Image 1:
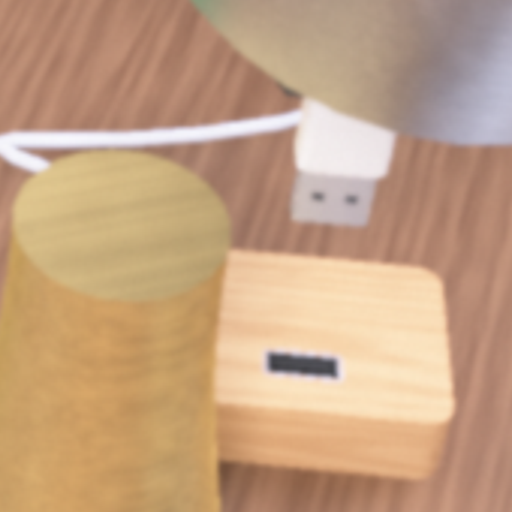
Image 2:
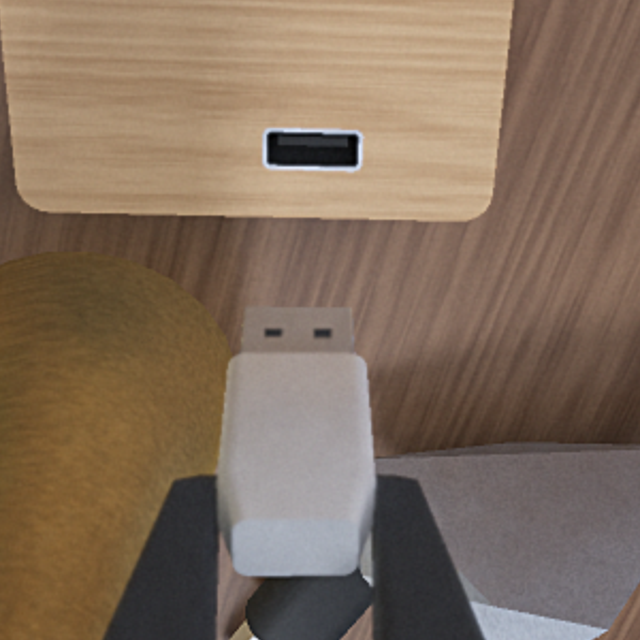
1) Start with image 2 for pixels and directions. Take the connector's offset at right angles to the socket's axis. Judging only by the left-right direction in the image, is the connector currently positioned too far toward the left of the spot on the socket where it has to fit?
Yes
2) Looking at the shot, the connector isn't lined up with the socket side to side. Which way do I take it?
Right
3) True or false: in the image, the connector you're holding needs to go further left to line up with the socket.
False
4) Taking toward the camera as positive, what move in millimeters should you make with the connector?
3.6 mm
